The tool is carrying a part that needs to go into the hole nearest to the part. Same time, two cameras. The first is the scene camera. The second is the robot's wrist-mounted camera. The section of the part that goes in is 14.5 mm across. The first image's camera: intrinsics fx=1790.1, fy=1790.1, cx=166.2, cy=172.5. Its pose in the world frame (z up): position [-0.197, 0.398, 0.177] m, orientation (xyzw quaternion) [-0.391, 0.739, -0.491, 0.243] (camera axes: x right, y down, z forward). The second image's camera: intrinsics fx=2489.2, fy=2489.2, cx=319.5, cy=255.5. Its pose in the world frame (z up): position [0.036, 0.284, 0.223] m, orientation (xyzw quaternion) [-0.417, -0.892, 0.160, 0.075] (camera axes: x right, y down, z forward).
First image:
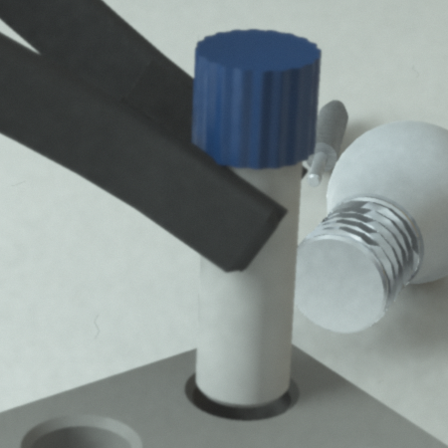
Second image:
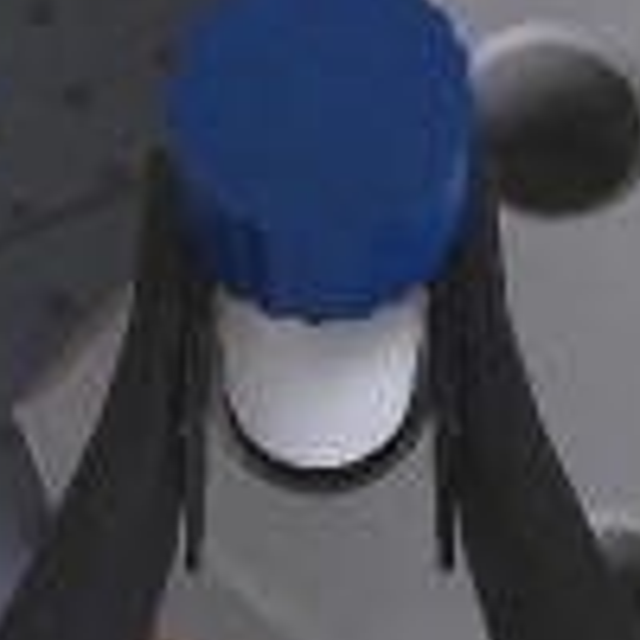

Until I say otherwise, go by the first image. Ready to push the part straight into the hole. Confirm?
Yes. It's lined up and straight, so slide it straight in.
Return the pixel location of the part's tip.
(242, 386)
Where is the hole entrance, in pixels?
(242, 390)
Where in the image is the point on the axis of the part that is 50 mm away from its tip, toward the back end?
(256, 83)
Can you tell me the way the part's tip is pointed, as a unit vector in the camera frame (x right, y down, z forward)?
[-0.02, 0.92, 0.40]
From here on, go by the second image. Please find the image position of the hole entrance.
(320, 385)
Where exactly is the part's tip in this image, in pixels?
(320, 382)
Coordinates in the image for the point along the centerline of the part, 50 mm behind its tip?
(320, 130)
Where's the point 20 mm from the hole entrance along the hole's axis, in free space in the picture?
(320, 301)
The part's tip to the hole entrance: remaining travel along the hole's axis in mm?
0.8 mm
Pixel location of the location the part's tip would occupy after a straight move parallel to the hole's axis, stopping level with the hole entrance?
(320, 385)
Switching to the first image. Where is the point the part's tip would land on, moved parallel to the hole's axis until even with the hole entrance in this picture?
(242, 390)
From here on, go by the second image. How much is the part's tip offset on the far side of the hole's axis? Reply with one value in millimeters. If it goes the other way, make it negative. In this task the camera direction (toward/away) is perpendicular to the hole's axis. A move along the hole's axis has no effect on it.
0.0
